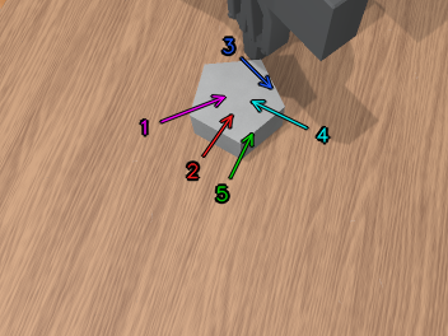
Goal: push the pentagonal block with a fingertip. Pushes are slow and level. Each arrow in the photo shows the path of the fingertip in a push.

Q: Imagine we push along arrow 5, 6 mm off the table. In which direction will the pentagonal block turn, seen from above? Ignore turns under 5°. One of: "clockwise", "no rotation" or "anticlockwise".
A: anticlockwise
